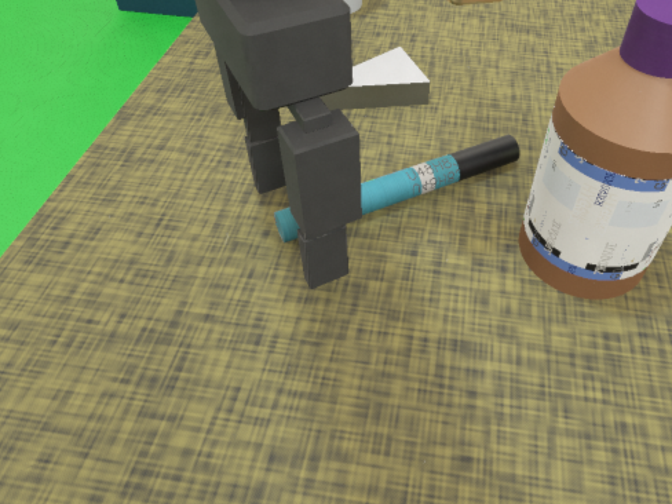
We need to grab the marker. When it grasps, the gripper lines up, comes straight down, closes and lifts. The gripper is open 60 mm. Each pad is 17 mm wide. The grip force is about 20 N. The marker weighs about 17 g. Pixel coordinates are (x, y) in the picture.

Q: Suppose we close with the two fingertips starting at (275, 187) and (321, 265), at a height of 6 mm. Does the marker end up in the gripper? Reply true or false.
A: true
